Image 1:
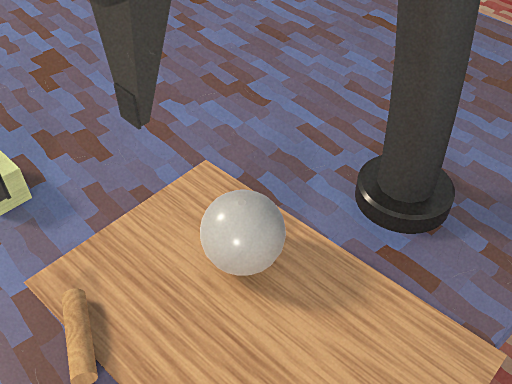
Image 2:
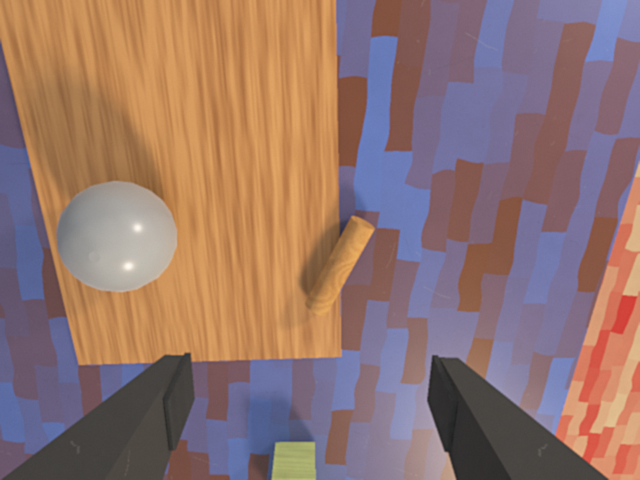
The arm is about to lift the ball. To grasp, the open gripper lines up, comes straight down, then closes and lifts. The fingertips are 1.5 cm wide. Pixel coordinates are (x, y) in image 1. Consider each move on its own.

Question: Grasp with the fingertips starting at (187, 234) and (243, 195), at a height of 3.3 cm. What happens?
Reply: A finger catches its edge, and pushes it aside.

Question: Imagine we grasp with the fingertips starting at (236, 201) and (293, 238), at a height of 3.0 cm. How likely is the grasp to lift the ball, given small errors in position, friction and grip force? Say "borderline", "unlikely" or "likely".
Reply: borderline

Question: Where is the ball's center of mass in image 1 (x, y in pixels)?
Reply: (242, 232)
